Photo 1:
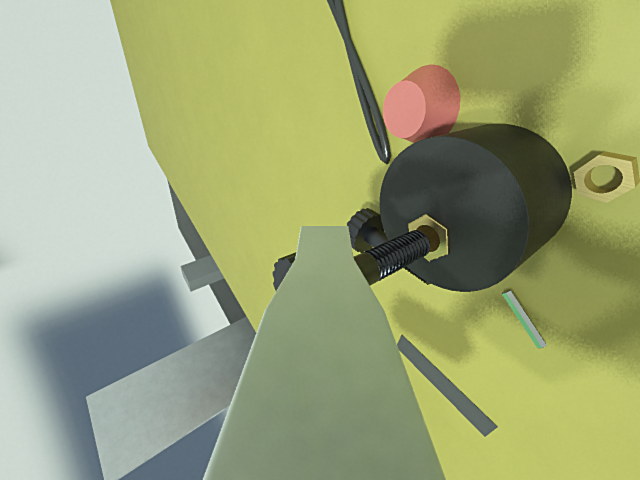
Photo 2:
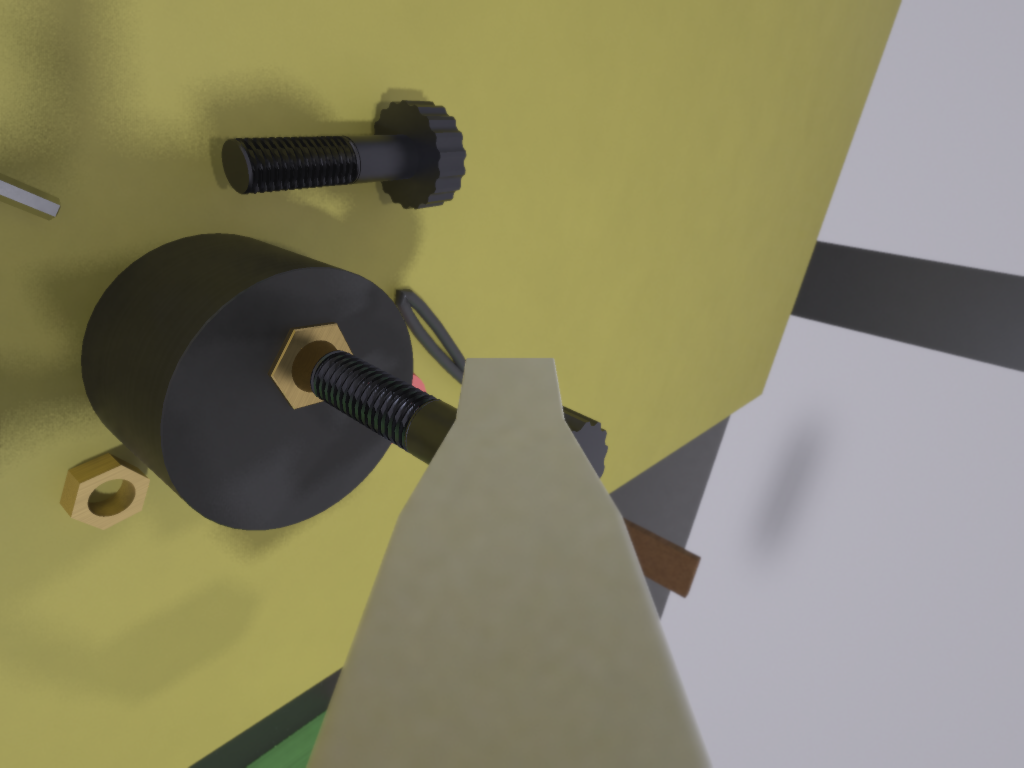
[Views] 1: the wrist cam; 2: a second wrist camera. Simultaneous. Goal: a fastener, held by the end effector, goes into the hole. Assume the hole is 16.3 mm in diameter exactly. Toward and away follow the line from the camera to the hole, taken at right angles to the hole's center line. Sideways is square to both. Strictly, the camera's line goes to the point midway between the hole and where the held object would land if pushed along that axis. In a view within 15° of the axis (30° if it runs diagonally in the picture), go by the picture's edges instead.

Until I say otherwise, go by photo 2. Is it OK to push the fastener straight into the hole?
Yes. It's lined up and straight, so slide it straight in.
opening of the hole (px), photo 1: x=426, y=238
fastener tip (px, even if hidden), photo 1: x=418, y=243
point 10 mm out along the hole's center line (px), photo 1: x=415, y=244
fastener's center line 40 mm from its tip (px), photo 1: x=366, y=268
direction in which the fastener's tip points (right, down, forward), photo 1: [0.79, -0.29, 0.54]
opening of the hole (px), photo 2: x=316, y=366
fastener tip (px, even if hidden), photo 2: x=332, y=374
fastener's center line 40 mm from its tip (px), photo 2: x=431, y=429
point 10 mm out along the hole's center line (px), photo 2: x=337, y=377
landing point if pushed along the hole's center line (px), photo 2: x=316, y=366
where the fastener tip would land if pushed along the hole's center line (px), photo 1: x=426, y=238
